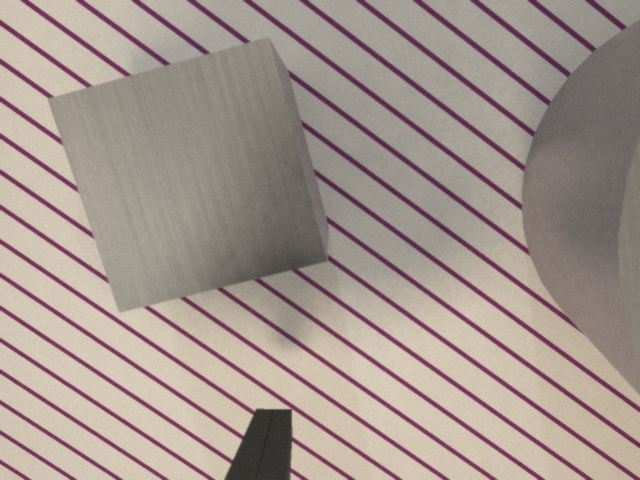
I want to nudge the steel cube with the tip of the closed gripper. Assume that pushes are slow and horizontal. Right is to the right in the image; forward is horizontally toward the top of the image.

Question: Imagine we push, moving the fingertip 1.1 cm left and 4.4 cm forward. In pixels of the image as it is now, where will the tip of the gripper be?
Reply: (226, 243)

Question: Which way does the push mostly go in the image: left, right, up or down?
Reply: up

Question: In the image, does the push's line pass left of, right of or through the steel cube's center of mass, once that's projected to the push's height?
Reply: Through it

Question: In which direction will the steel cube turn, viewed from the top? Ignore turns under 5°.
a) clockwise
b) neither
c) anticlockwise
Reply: b

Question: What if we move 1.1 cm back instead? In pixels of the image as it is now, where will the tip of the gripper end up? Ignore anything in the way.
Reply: (275, 460)
